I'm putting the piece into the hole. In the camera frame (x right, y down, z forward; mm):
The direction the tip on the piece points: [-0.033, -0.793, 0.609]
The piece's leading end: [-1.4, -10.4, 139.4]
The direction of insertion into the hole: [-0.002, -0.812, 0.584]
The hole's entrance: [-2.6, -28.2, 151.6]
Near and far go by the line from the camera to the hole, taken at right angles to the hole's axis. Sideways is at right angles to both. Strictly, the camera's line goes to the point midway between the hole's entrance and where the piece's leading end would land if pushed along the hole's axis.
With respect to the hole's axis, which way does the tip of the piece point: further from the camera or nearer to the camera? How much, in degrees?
Further, 2°
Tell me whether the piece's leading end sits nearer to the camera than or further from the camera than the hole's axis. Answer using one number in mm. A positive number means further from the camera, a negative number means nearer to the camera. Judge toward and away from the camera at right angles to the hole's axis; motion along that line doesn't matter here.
0.4
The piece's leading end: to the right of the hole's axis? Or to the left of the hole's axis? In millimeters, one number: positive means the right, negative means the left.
1.1
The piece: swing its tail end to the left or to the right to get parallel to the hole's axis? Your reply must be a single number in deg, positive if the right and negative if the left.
-2
